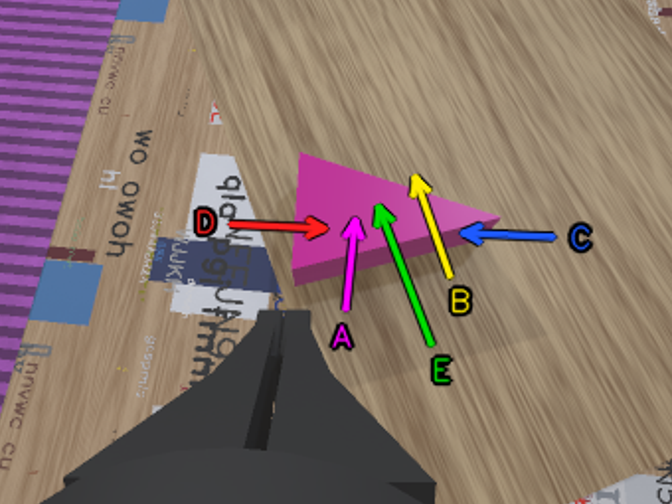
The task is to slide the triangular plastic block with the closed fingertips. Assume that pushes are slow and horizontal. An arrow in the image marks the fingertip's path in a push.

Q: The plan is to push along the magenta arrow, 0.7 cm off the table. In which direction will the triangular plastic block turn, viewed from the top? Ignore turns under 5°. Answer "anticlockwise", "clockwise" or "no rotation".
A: clockwise
